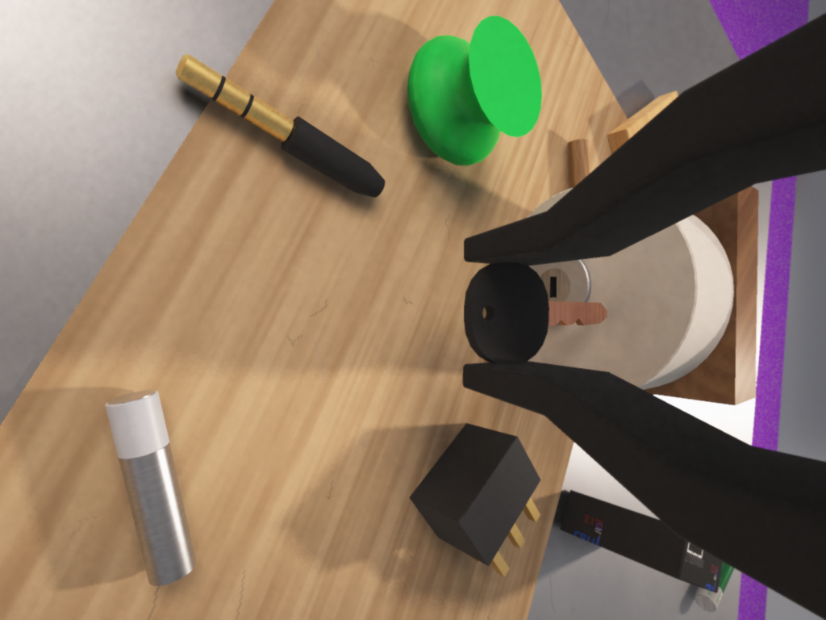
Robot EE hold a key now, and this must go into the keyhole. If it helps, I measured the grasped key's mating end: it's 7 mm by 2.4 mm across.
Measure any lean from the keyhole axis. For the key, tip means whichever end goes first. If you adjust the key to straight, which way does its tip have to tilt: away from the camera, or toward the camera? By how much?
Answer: Away from the camera, 9 degrees
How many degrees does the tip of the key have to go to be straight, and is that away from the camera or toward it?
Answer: 9°, away from the camera
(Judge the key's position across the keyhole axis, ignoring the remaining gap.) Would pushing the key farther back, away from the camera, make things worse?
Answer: No
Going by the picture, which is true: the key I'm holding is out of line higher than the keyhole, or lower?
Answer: lower
